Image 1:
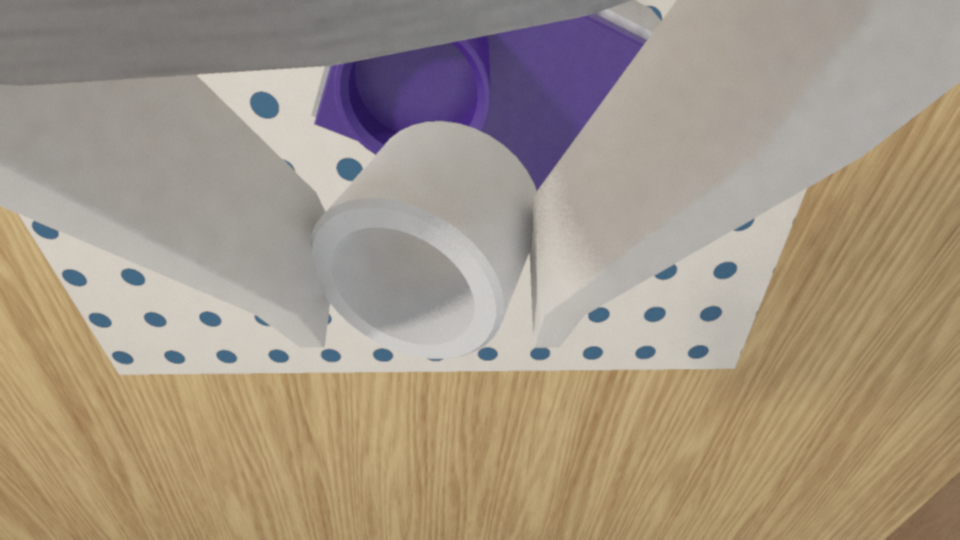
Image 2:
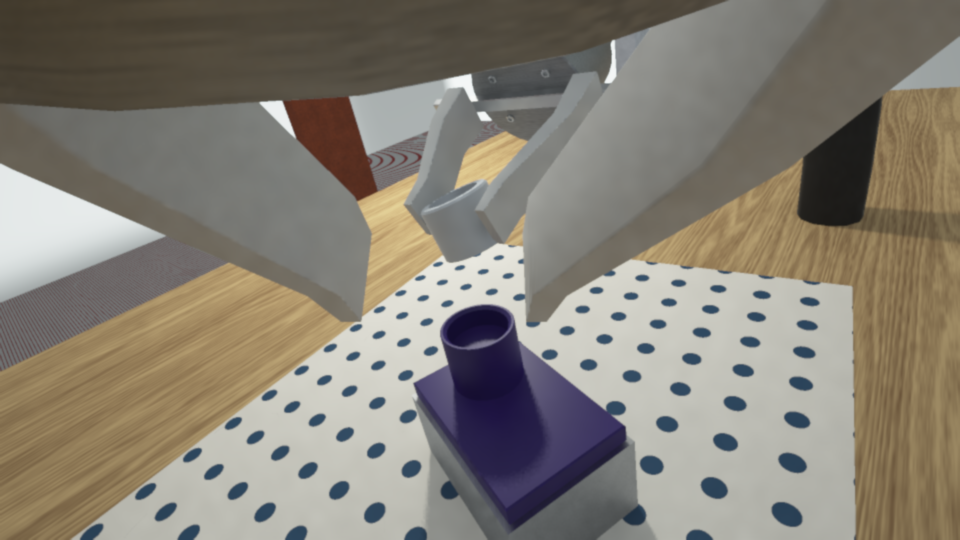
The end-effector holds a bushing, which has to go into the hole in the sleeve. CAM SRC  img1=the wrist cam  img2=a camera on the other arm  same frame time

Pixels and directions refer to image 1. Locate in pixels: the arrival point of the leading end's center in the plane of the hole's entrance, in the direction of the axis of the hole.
(461, 98)

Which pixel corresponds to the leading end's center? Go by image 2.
(477, 244)

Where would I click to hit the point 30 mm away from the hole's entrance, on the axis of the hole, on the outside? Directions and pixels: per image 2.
(466, 280)

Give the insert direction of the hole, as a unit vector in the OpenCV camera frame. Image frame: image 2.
[0.18, 0.87, 0.45]

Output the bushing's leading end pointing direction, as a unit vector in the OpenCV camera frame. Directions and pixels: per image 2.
[0.44, 0.85, 0.28]

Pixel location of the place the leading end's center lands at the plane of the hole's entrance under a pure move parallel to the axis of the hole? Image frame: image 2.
(496, 330)

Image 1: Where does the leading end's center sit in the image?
(454, 203)

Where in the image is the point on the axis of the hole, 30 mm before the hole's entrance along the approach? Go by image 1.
(401, 148)

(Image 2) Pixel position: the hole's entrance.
(476, 325)

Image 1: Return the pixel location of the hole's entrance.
(412, 98)

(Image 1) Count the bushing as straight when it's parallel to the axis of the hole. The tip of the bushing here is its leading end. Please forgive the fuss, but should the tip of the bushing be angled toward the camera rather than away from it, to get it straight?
No

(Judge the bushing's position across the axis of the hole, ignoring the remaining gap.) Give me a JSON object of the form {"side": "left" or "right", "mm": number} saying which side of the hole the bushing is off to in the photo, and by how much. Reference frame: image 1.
{"side": "right", "mm": 13.4}

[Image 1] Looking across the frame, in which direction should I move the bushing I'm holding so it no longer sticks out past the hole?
To the left.

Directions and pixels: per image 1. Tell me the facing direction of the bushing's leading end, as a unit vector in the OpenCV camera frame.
[0.30, -0.63, 0.71]

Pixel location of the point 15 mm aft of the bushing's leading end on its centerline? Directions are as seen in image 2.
(464, 218)
